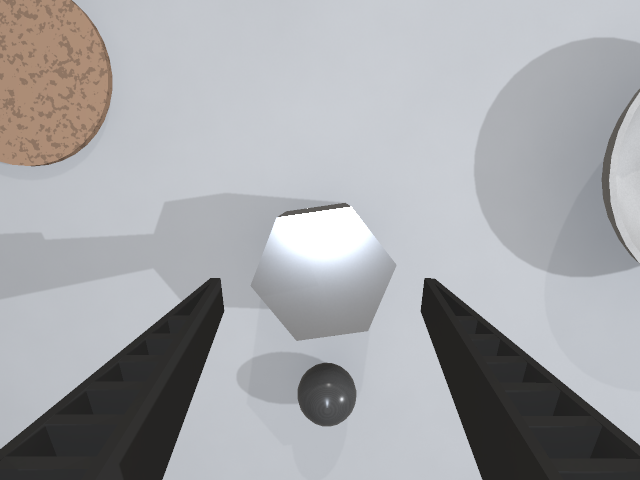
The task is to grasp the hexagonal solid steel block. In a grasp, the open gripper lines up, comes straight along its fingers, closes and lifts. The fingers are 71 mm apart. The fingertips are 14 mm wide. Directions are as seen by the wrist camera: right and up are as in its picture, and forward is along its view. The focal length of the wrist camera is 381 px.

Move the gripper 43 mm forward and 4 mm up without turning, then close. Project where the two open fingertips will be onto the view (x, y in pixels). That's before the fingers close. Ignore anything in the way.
[246, 273] and [398, 273]

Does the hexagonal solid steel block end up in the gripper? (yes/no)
yes

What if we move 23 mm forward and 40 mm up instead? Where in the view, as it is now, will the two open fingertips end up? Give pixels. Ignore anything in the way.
[237, 191] and [408, 190]

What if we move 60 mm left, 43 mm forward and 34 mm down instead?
[116, 354] and [268, 354]
